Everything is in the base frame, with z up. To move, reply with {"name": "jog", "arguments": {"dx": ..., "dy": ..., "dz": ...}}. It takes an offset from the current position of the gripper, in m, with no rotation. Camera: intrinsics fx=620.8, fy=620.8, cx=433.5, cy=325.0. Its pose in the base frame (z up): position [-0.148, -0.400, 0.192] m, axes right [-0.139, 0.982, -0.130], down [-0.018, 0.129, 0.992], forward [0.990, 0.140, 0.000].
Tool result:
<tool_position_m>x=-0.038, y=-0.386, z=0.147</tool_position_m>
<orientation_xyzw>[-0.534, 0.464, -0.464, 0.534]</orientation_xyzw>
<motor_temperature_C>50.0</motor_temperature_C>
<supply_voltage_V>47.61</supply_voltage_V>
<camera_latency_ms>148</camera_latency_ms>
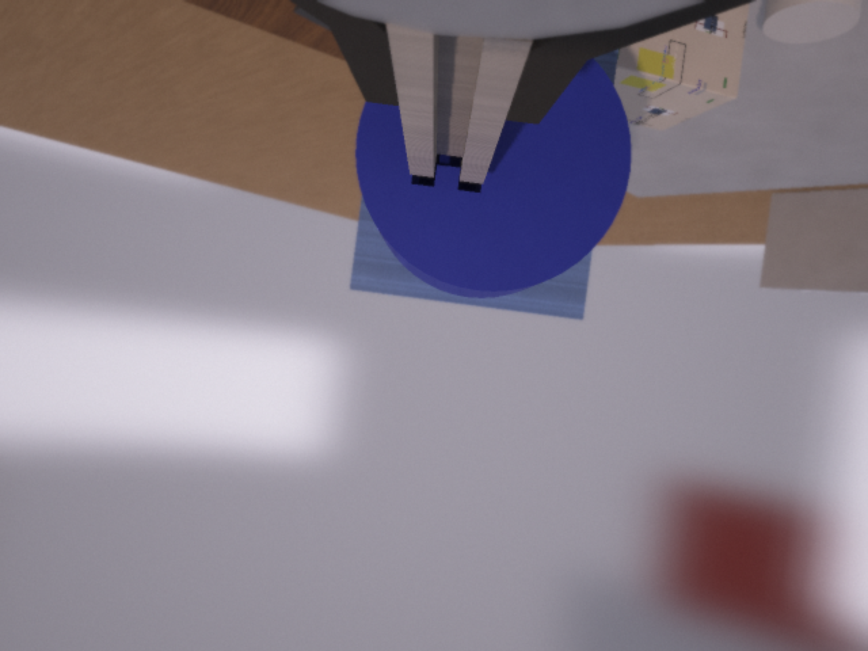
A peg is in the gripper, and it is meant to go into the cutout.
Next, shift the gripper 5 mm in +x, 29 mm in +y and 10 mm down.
{"name": "jog", "arguments": {"dx": 0.005, "dy": 0.029, "dz": -0.010}}
